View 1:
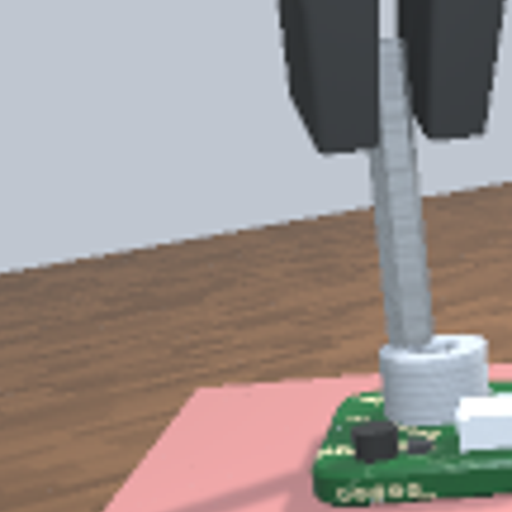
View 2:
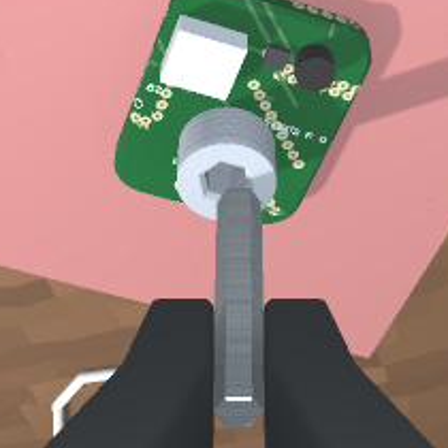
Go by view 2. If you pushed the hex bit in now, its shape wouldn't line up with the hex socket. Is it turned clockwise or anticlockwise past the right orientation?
It's turned anticlockwise past it.

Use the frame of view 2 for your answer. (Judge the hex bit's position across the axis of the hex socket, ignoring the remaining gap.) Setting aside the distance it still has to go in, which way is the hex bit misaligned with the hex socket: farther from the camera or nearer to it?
Farther

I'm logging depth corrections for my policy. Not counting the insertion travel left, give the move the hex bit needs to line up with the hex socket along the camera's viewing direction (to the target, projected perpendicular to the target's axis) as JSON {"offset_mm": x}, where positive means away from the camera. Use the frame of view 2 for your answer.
{"offset_mm": -3}

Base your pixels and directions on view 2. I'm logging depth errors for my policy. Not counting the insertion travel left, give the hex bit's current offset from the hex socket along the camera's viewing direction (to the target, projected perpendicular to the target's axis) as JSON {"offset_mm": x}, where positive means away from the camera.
{"offset_mm": 3}

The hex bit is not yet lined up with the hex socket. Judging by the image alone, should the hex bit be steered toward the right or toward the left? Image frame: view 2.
Toward the left

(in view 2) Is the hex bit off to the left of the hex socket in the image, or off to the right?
It's off to the right.

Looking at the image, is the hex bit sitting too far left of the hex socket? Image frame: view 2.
No
